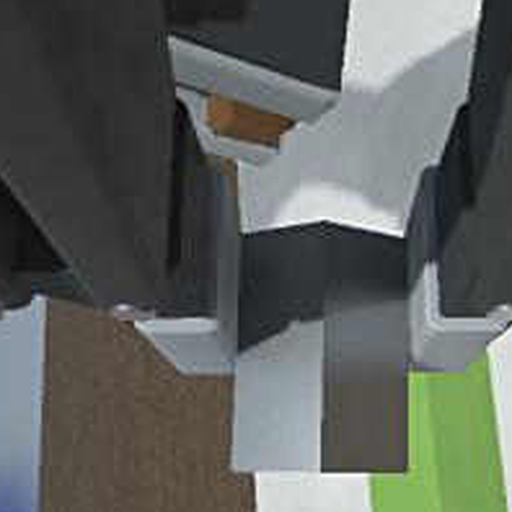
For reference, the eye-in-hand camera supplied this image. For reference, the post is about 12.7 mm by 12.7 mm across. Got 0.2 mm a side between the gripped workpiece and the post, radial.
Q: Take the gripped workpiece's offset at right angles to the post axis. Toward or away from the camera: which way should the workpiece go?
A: Away from the camera
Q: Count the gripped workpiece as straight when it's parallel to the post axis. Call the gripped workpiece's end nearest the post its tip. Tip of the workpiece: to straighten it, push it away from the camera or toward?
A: Toward
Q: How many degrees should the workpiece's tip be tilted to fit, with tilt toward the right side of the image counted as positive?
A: 1.5°
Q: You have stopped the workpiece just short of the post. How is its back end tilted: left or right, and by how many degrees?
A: Right, 1.5°
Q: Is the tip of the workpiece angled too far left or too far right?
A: Too far left
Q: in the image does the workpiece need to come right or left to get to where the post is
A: left
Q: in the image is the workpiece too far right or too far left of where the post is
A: too far right
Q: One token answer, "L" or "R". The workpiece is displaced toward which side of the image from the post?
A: R
